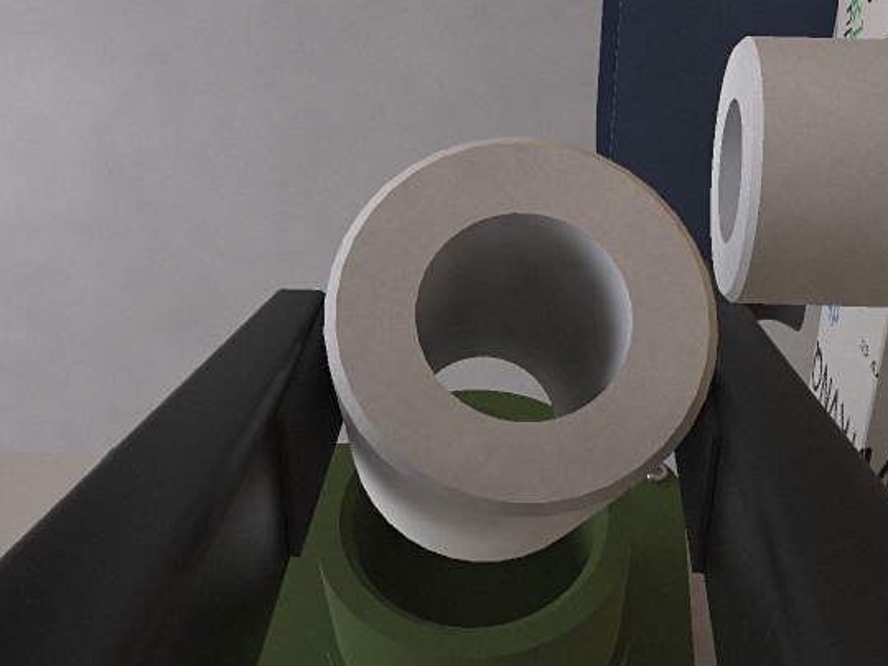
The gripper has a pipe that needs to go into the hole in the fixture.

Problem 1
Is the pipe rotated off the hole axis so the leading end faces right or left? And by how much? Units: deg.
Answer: 4.0° left

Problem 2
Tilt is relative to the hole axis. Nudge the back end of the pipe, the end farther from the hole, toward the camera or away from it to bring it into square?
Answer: Away from it

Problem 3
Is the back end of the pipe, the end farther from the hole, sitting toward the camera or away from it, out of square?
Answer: Toward the camera

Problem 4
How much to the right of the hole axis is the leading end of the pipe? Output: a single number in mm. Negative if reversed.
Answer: 2.0

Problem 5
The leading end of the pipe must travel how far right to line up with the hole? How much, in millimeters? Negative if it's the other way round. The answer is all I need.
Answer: -2.0
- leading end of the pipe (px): (484, 427)
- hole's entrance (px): (473, 511)
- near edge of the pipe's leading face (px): (483, 561)
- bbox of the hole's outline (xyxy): [350, 415, 596, 621]
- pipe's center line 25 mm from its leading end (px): (498, 388)
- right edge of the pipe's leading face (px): (614, 424)
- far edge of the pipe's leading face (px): (484, 300)
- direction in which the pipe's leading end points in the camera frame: [-0.08, 0.25, 0.97]

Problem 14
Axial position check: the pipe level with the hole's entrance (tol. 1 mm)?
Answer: no
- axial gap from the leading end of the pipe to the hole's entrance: 21.4 mm
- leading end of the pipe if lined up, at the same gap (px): (470, 427)
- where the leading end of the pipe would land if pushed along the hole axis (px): (486, 511)
